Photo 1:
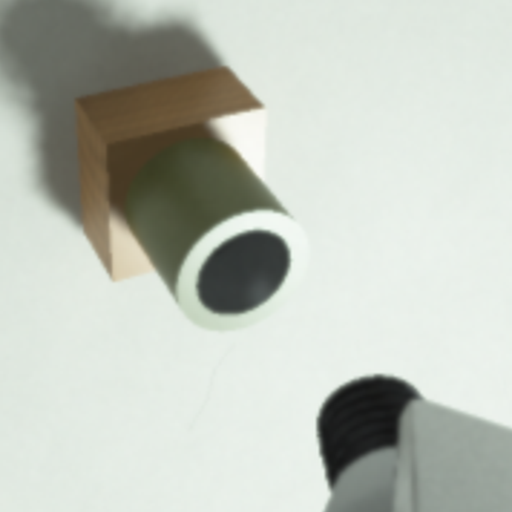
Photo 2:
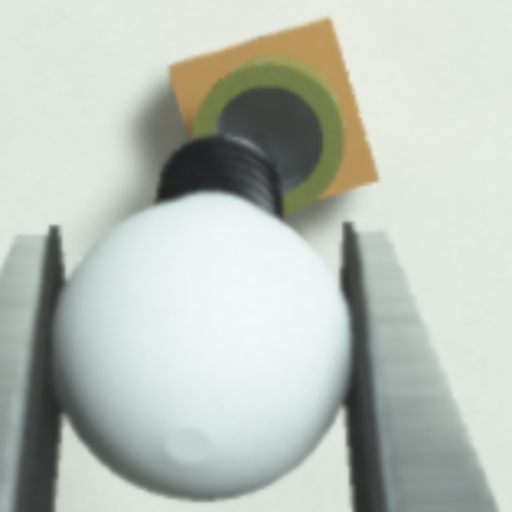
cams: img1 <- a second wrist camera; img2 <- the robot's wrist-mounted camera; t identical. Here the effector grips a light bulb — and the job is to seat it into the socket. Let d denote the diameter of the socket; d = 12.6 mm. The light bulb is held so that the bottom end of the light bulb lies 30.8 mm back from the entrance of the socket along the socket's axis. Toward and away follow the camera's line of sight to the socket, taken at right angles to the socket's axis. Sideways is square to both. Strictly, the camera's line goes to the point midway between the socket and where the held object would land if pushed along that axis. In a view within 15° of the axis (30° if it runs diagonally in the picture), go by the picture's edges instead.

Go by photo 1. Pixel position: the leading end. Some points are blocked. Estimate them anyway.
[371, 417]

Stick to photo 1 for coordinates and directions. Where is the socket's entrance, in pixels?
[244, 273]

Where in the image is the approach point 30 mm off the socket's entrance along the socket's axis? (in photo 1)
[363, 434]

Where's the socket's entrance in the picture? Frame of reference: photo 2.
[267, 140]

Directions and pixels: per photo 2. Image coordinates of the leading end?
[221, 187]

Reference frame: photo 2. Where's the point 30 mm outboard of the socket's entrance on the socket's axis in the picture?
[255, 178]

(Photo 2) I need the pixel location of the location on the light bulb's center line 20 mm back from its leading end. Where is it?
[206, 306]

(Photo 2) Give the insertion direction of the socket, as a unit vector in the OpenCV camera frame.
[0.05, -0.18, 0.98]

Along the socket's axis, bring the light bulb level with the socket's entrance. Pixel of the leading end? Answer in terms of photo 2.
[241, 146]

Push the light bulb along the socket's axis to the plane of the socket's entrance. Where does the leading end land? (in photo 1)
[246, 252]

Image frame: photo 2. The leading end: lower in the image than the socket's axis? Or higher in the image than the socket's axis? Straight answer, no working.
lower

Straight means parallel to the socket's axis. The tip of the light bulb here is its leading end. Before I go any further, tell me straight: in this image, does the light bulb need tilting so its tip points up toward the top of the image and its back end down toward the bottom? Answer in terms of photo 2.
No

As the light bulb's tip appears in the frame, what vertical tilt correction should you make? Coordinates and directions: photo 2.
Tip tilted down

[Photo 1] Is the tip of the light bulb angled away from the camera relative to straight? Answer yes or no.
yes

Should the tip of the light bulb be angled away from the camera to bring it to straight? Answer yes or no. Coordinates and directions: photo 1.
no
